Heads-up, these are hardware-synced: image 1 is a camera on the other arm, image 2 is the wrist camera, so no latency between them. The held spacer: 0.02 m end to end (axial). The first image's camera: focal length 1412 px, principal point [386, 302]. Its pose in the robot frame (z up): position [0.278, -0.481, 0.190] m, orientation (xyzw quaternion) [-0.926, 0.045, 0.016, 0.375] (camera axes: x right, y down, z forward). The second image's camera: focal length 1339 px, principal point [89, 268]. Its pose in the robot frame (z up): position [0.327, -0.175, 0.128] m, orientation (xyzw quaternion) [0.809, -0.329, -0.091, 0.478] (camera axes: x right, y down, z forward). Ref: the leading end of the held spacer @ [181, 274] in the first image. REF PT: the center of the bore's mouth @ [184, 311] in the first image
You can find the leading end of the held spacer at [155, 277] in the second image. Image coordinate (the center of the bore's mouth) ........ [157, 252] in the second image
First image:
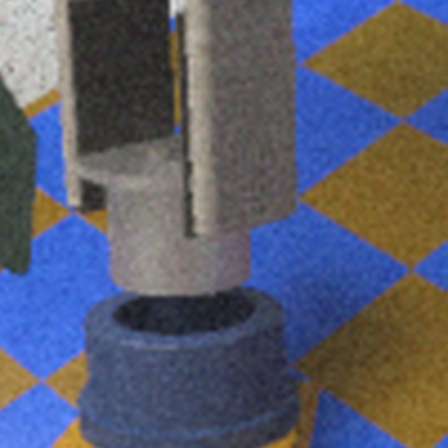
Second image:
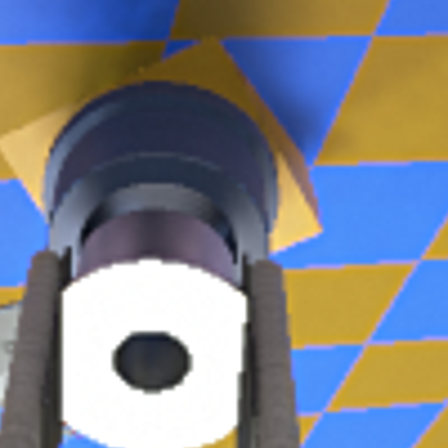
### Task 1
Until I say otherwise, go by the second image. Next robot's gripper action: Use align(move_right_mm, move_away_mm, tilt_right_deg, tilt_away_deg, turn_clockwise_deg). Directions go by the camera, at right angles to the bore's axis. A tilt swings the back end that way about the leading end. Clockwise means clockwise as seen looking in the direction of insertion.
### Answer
align(0.1, -0.1, 0, 0, 0)
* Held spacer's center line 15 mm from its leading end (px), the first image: [177, 184]
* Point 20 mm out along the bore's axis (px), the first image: [178, 192]
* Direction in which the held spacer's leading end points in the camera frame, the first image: [0.00, 0.95, 0.32]
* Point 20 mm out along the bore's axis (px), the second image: [153, 334]
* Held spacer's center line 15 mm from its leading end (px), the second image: [152, 340]
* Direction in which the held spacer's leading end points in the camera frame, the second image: [0.06, -0.55, 0.83]
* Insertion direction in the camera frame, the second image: [0.07, -0.55, 0.83]
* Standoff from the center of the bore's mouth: 6.3 mm
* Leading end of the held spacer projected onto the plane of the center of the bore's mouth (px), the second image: [156, 253]
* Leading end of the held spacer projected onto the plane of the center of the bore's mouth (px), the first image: [183, 311]
